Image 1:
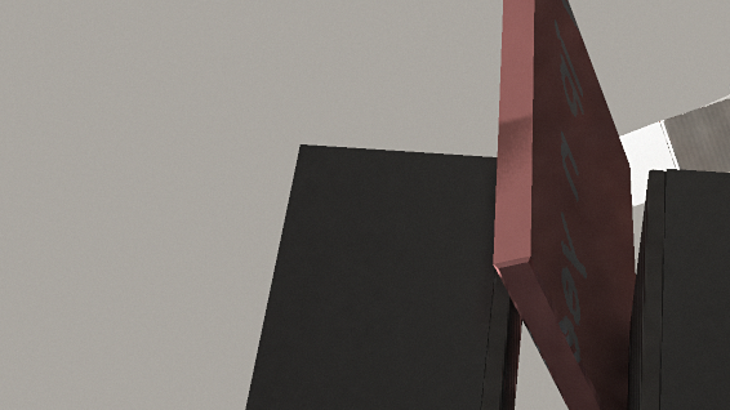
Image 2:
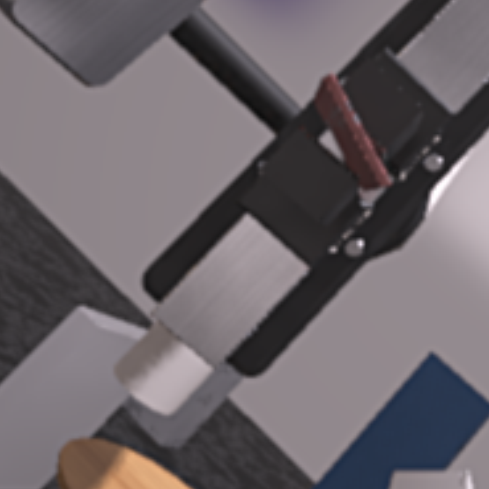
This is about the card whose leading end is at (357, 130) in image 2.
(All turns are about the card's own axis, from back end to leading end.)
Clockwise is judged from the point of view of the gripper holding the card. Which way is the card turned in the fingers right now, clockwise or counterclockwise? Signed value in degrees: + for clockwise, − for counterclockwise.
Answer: -19
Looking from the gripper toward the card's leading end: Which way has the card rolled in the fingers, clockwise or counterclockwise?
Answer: counterclockwise
